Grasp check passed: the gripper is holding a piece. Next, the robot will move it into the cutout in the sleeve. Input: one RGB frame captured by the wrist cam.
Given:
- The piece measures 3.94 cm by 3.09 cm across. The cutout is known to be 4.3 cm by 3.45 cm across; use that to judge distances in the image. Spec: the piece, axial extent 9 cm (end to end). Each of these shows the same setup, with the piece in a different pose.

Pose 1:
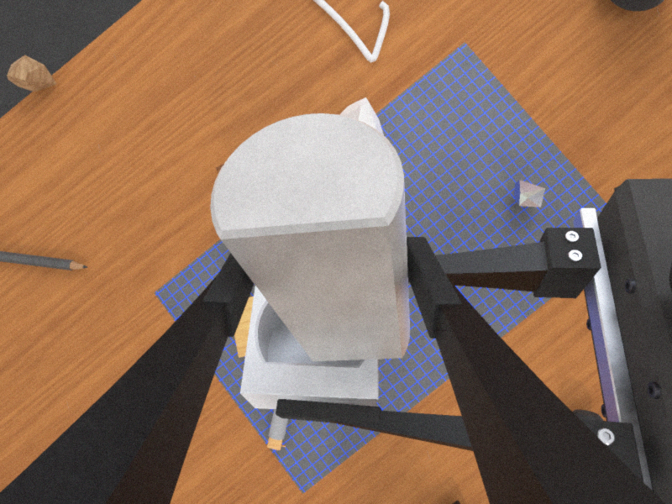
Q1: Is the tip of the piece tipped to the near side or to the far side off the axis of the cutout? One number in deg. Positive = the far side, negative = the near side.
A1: -1
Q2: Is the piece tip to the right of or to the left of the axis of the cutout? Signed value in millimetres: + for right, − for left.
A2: 16.3
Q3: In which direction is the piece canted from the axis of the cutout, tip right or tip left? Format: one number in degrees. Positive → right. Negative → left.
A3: 10
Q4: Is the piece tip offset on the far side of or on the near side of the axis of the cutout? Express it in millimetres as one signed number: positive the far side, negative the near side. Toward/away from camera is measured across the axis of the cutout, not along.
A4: -1.5
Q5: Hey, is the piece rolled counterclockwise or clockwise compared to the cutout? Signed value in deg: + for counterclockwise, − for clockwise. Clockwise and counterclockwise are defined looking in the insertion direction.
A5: 2
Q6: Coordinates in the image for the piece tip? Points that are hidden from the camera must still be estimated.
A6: (356, 330)

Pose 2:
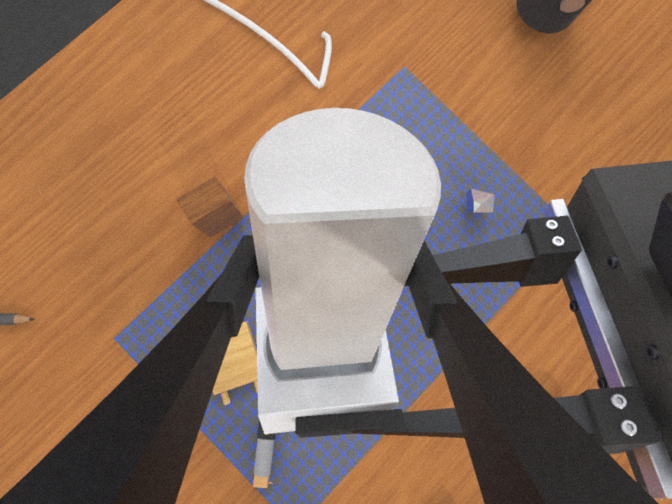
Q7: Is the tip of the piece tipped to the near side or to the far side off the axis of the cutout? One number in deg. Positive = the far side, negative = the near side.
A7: 0
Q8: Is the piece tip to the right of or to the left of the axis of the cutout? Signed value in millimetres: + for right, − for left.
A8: 0.0
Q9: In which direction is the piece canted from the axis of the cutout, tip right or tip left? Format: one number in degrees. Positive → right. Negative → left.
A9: 0
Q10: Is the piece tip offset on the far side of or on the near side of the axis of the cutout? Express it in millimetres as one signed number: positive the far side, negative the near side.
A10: 0.1
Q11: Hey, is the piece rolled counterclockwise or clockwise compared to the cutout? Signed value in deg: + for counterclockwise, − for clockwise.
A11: 0
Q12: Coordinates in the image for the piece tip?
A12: (323, 337)

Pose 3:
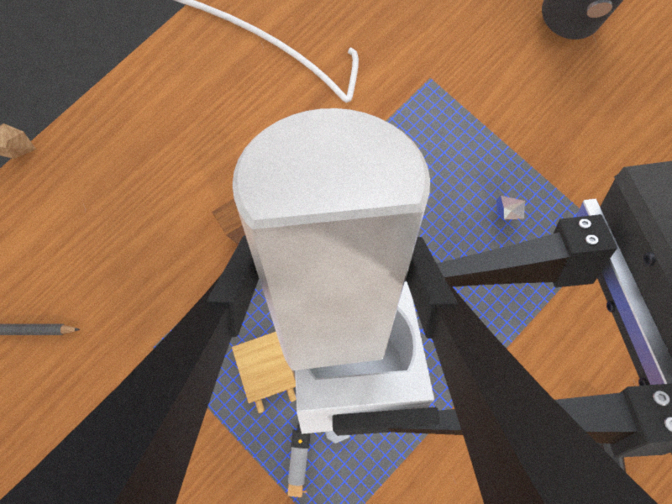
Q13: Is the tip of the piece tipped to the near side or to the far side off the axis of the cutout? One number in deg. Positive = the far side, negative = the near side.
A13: 3
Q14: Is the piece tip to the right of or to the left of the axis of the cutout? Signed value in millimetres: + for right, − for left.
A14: -9.2
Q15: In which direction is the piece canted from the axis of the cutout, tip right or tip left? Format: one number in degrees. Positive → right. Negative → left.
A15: 1
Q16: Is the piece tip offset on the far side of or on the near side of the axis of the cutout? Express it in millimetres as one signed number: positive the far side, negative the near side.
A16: -2.2
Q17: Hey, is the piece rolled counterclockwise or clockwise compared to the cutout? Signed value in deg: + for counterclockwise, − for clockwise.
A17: 2
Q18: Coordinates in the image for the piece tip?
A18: (333, 336)

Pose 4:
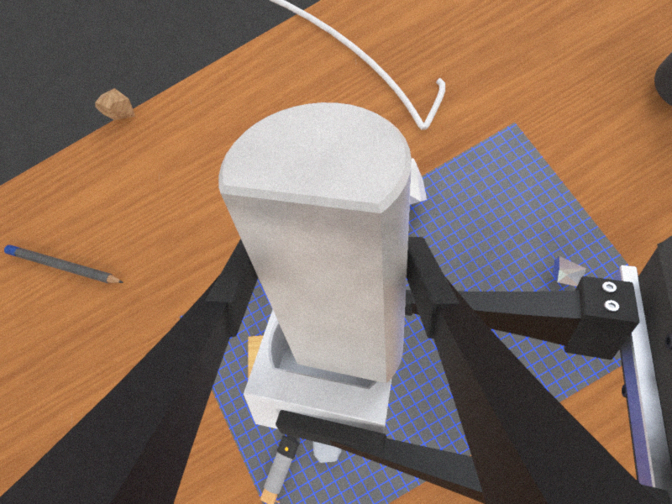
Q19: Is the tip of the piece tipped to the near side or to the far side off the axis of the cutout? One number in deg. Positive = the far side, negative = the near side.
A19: 2
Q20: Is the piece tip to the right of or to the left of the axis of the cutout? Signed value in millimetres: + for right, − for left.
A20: 7.4
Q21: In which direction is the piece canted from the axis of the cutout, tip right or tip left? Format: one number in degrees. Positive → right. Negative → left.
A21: 7
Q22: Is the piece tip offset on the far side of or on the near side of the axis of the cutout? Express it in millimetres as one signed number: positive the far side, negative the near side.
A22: -1.5
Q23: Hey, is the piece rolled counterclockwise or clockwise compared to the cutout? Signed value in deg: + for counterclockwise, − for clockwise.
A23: -3
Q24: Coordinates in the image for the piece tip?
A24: (348, 345)

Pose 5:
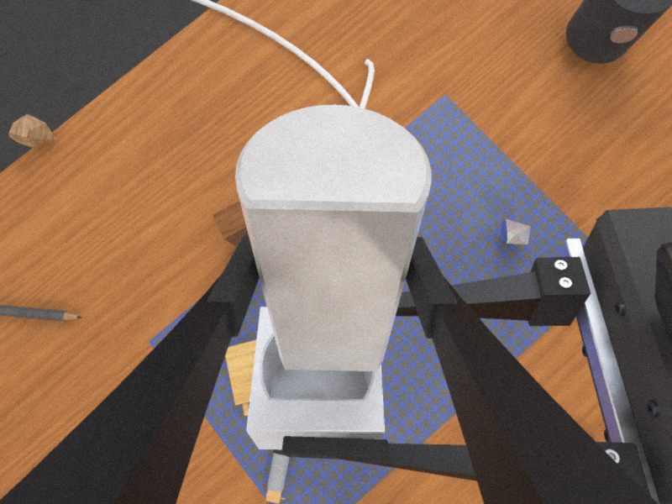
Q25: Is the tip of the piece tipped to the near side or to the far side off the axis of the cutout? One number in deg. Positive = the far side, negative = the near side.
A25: 0
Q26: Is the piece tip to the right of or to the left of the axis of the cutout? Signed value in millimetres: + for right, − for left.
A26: 5.7
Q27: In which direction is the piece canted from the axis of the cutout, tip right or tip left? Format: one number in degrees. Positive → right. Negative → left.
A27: 0
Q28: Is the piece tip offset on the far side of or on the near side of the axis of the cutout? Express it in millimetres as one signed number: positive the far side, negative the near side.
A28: 3.5
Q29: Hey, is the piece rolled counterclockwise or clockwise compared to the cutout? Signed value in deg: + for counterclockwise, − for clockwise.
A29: -1
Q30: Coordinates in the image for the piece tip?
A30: (332, 341)
